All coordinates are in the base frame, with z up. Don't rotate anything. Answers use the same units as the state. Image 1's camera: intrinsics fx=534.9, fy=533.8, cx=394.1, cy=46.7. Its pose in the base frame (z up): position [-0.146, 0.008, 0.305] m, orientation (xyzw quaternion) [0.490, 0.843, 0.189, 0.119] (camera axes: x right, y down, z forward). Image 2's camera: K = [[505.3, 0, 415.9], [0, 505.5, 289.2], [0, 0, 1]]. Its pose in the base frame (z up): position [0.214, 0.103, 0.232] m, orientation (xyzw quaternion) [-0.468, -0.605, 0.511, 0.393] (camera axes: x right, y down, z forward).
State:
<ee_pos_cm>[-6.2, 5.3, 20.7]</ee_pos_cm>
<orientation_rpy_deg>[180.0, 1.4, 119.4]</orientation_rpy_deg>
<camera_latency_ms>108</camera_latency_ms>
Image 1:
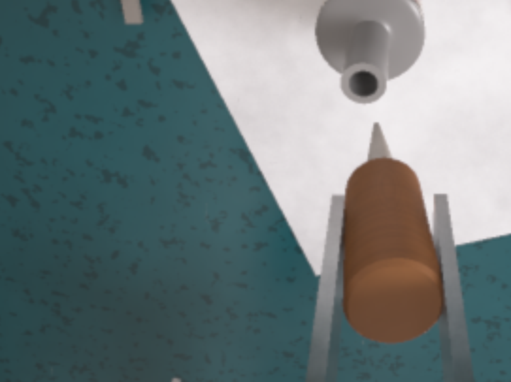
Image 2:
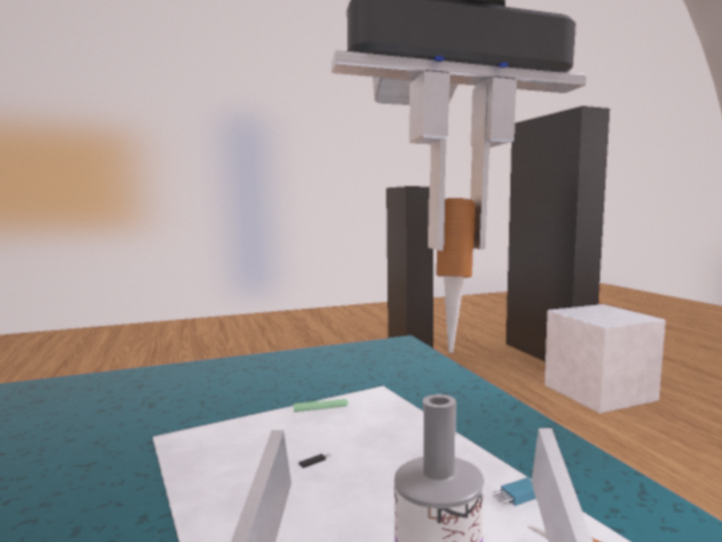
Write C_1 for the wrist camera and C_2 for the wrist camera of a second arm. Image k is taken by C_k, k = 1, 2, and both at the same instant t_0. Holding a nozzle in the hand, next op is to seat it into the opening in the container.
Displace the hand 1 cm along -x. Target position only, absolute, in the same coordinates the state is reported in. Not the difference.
[-7.2, 5.3, 20.7]
